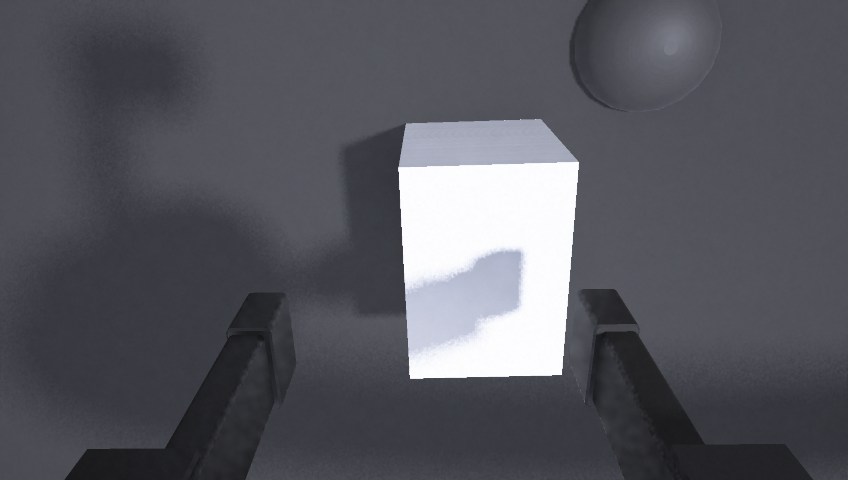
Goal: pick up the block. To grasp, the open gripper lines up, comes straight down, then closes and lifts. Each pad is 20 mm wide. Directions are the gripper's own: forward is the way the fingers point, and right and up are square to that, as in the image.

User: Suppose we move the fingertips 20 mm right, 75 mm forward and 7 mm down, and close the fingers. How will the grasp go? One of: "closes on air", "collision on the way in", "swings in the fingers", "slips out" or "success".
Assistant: success
